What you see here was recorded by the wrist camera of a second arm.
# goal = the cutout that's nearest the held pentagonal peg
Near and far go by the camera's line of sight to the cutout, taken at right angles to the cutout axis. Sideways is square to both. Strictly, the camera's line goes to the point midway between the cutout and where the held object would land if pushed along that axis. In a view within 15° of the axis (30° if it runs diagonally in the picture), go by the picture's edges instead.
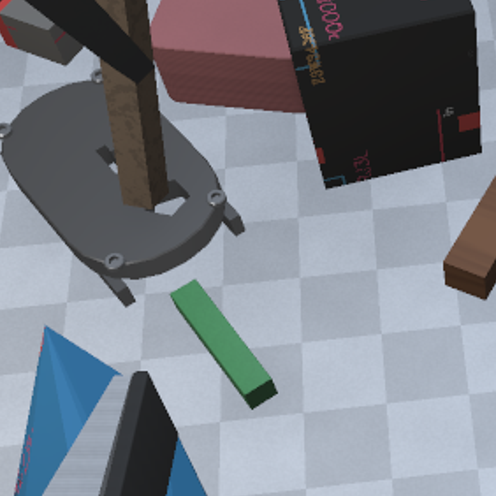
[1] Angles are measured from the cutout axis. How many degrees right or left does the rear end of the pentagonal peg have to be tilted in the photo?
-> 13° left.

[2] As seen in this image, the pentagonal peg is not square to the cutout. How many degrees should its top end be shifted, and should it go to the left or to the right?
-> 13 degrees, to the left

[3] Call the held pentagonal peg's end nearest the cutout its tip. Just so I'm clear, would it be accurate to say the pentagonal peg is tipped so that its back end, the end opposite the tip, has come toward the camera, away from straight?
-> No

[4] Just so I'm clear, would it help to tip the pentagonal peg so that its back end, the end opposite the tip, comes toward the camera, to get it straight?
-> Yes

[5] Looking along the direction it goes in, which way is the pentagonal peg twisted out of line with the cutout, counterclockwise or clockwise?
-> It's twisted 7° counterclockwise out of line.

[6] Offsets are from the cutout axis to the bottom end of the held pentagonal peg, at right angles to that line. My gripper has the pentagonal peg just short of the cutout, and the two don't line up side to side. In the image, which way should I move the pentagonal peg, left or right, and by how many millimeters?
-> Right, 4.4 mm

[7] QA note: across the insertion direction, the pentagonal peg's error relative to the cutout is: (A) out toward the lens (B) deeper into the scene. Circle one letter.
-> A

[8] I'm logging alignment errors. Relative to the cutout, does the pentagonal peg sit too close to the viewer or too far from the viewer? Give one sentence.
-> It sits too close to the viewer.

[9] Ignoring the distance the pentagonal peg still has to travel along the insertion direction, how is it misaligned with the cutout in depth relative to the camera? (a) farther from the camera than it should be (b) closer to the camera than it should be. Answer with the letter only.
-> b
